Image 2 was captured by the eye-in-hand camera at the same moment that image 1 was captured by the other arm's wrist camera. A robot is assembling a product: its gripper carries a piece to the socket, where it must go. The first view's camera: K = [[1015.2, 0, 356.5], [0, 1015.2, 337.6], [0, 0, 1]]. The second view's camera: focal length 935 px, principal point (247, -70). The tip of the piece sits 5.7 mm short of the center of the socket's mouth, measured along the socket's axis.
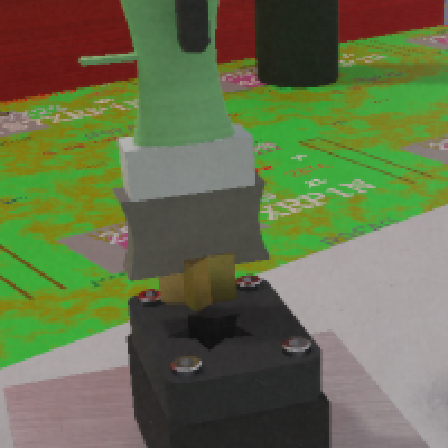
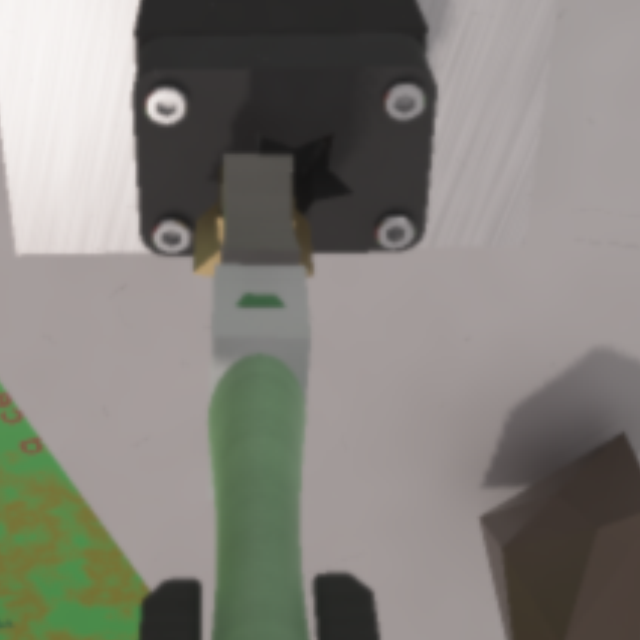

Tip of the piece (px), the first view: (200, 296)
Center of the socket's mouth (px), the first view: (211, 329)
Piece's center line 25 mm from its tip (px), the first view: (190, 196)
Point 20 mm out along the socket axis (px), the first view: (207, 251)
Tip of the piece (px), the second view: (253, 204)
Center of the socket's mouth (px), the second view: (293, 178)
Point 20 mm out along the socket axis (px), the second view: (303, 265)
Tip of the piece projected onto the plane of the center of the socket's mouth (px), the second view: (252, 181)
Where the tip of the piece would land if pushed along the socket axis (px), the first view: (202, 318)

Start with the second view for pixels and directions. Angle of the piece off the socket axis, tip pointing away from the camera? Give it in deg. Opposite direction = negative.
-2

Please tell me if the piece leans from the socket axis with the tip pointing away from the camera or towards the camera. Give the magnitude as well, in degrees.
2 degrees towards

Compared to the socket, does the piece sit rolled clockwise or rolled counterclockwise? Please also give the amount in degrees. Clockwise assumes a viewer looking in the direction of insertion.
2 degrees clockwise

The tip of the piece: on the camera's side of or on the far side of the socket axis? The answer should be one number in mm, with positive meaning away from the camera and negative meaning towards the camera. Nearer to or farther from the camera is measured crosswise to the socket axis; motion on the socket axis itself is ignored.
0
